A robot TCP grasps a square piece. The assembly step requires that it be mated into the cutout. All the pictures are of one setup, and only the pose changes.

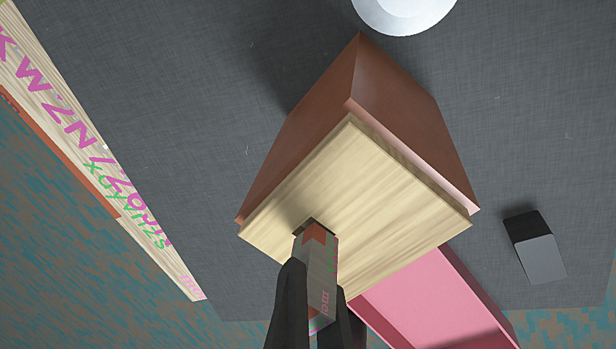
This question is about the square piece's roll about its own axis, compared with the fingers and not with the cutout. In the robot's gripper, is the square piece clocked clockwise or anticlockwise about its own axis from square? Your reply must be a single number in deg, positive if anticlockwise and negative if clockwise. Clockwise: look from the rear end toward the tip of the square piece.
0.0
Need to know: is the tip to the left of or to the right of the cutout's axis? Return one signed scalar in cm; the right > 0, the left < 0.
0.1
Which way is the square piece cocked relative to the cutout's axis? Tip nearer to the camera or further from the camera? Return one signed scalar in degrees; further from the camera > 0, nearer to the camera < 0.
-0.1

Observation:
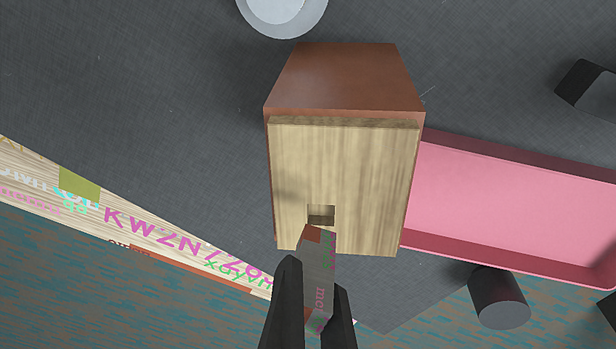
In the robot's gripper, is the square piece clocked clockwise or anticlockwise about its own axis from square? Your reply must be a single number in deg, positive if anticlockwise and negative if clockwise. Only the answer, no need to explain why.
21.6
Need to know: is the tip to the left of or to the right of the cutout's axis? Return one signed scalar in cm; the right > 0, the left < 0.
-0.1
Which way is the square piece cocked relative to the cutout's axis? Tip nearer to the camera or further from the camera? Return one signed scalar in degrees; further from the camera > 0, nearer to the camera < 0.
0.0
